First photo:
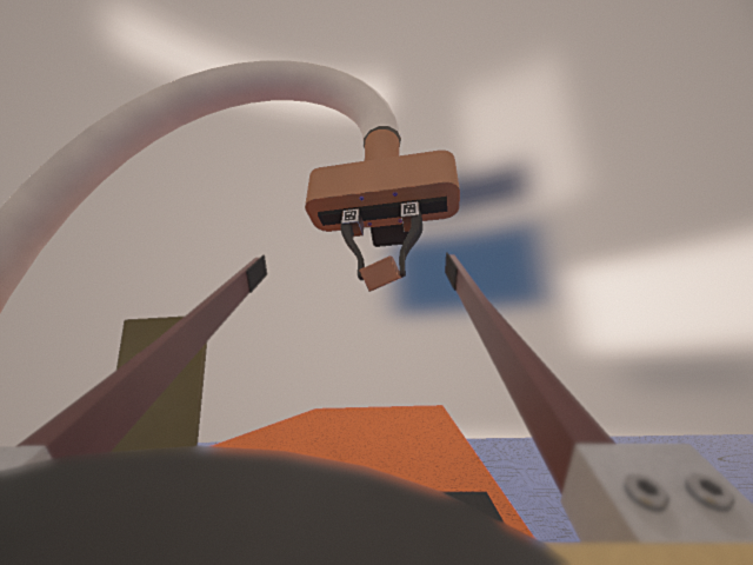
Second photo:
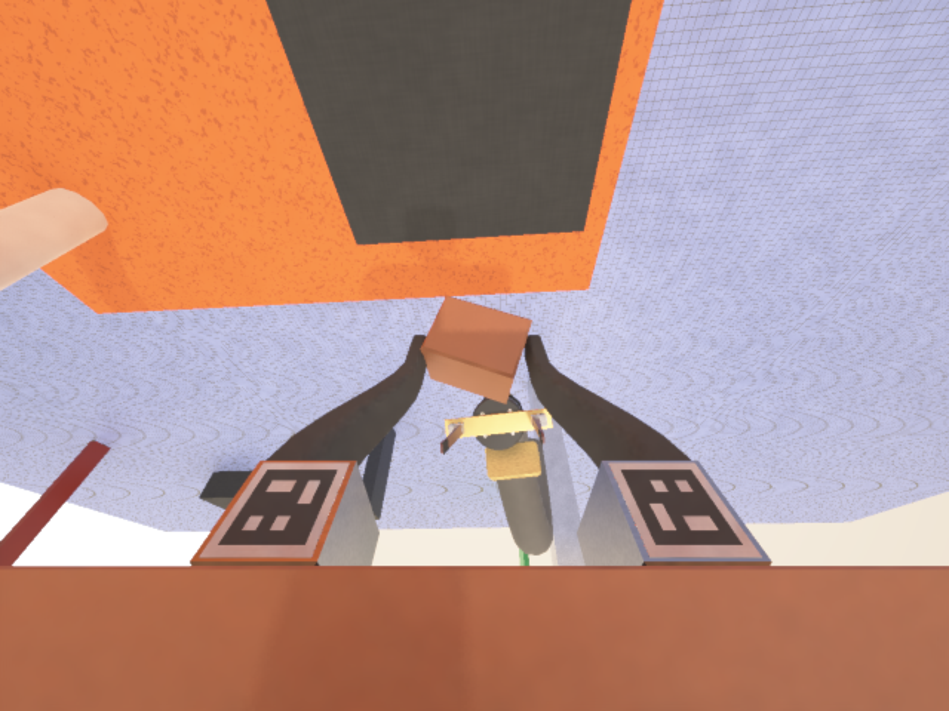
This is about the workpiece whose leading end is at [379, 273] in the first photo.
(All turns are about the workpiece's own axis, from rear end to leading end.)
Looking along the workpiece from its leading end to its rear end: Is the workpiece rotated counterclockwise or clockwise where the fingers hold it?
counterclockwise
